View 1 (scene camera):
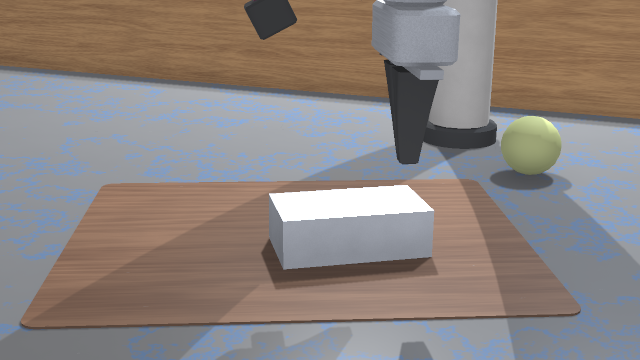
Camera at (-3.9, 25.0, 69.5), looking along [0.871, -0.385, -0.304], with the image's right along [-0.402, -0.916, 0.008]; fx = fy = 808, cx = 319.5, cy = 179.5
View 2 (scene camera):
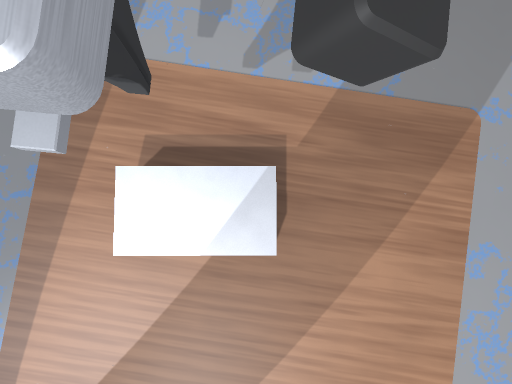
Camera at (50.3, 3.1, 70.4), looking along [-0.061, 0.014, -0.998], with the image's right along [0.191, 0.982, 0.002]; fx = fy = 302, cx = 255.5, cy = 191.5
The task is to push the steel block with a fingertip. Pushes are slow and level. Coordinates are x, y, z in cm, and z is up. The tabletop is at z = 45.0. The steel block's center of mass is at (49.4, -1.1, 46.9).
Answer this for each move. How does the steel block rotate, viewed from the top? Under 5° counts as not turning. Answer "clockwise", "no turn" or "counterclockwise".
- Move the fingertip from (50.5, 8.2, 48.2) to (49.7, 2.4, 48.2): no turn
